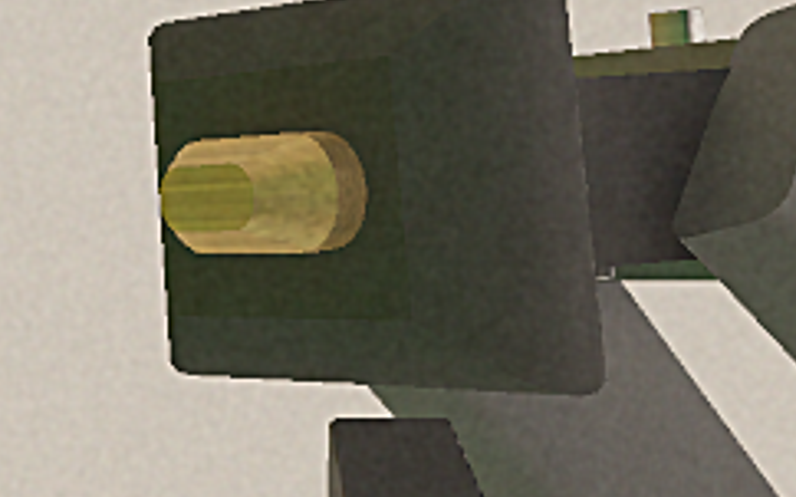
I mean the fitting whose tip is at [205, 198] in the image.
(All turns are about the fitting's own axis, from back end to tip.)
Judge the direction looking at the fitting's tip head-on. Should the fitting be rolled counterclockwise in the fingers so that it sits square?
Yes
